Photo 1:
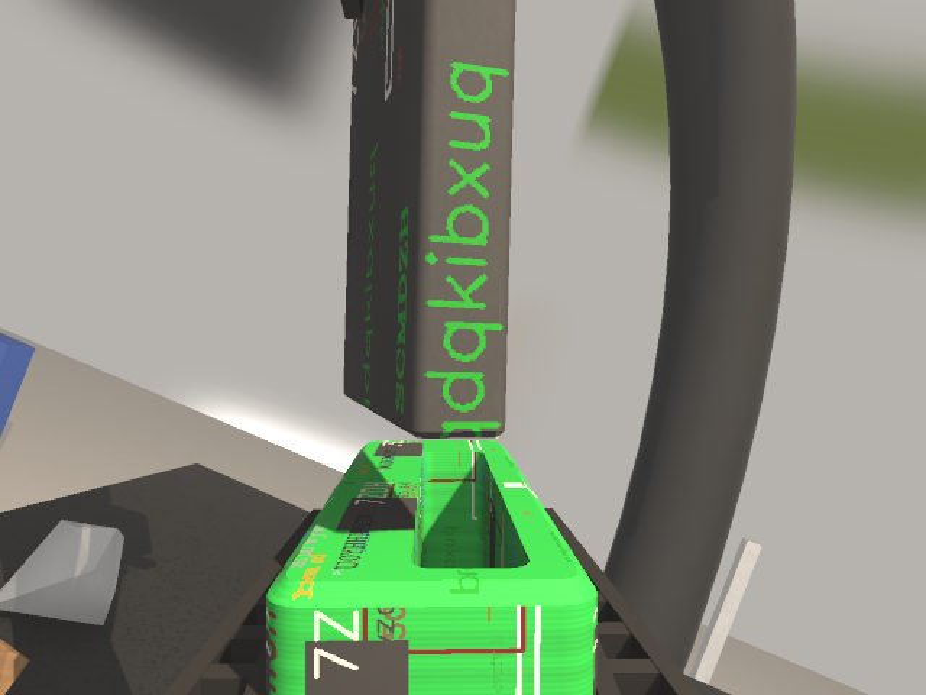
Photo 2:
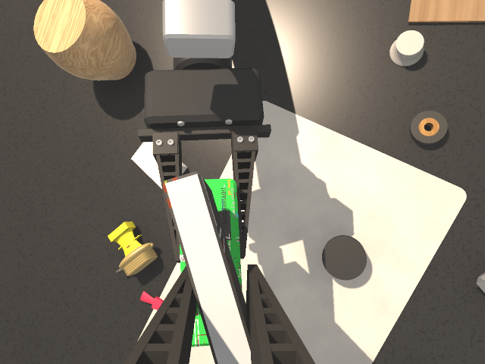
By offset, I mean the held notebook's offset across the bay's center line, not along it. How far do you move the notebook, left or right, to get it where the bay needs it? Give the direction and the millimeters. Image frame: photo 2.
10.5 mm left
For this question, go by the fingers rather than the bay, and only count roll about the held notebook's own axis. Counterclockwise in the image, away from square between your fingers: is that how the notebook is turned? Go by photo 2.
Yes
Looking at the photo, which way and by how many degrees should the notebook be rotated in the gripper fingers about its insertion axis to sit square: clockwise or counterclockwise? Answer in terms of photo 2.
clockwise, 18.0°
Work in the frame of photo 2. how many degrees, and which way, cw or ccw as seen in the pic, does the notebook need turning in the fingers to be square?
18.0° cw
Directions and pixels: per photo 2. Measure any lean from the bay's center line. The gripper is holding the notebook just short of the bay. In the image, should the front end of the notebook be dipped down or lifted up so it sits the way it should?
down
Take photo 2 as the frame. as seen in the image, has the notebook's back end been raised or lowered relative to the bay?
it's been lowered.
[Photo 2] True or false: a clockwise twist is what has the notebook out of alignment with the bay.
False
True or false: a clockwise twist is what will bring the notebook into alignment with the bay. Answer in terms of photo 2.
True
